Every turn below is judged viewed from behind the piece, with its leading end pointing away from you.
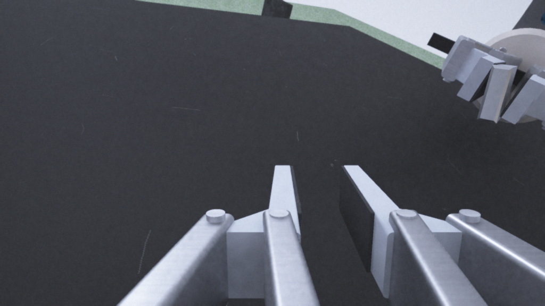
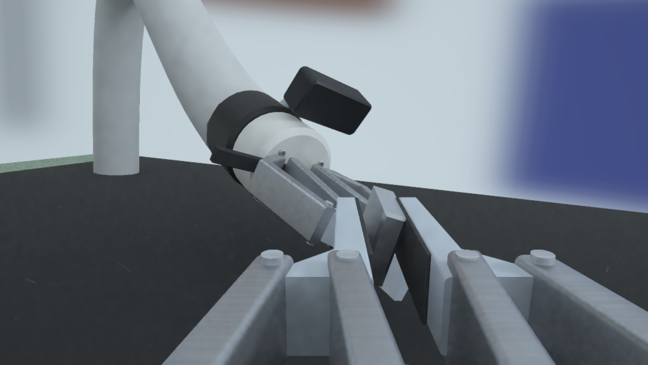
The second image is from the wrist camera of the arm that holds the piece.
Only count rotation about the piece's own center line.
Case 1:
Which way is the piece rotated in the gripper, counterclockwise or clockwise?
Clockwise
